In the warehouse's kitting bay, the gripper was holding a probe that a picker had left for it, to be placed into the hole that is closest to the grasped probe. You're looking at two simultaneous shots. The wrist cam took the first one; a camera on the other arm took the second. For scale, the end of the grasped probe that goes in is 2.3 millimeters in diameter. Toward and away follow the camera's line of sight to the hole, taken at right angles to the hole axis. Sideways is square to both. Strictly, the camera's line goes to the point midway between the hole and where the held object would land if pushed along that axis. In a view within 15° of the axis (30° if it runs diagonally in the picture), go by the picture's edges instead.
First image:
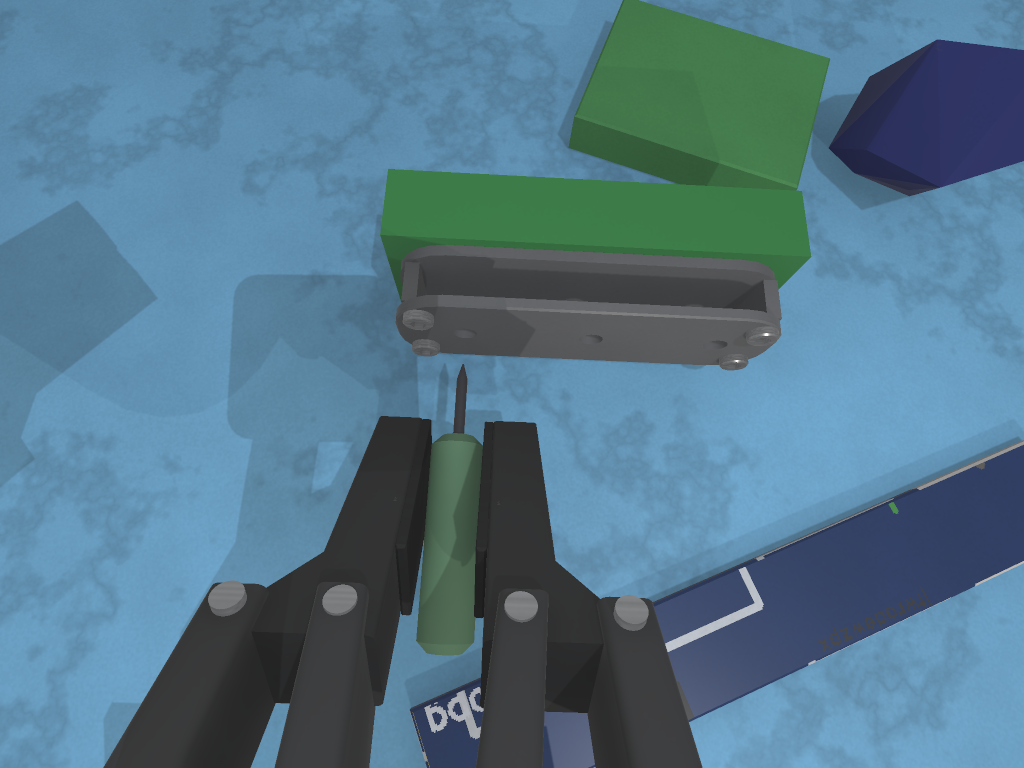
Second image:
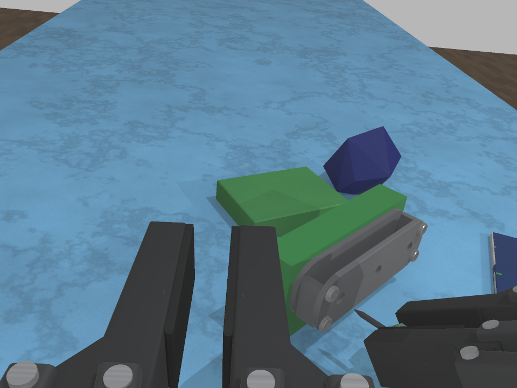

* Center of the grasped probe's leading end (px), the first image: (463,364)
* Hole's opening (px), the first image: (465,333)
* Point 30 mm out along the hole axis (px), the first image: (456,470)
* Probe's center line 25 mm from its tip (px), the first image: (455,480)
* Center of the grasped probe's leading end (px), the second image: (354,309)
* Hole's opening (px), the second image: (340,298)
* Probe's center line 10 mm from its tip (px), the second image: (376,323)
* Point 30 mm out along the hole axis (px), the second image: (408,341)
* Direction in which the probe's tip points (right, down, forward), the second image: [-0.72, -0.41, 0.57]
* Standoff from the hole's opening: 6.7 mm
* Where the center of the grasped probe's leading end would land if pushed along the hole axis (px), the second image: (340,300)
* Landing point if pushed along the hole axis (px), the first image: (465,335)
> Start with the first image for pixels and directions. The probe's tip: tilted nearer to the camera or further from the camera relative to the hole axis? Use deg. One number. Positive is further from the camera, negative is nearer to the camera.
0
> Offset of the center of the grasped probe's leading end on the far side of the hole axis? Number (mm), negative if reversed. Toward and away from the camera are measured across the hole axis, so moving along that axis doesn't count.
1.1
